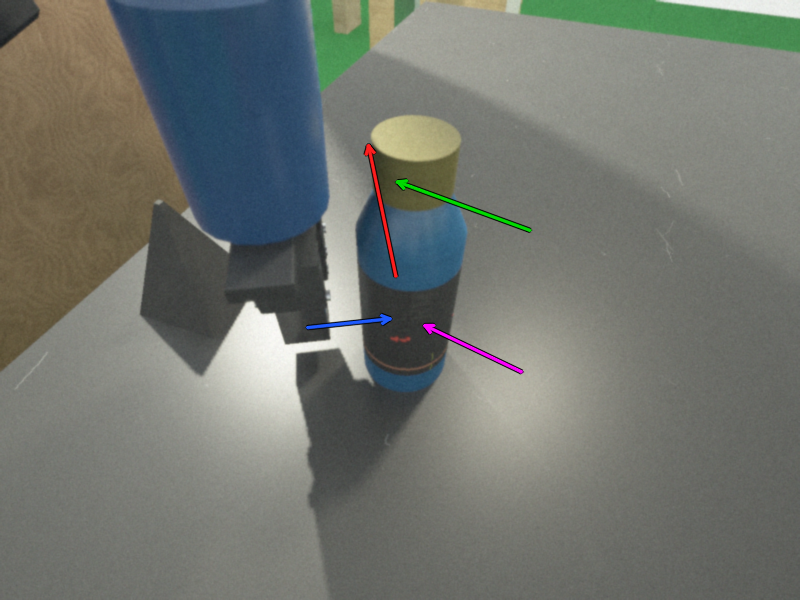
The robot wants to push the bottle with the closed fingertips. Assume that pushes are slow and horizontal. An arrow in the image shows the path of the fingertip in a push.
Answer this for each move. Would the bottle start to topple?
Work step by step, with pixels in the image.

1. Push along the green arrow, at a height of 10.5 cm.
Center of mass: [408, 285]
Path: [529, 230] to [397, 181]
The push is 10.5 cm up, and the edge of the base is 2.1 cm past the center of mass.
Tipping takes table friction over about 0.2, and most tables have more.
Answer: Yes
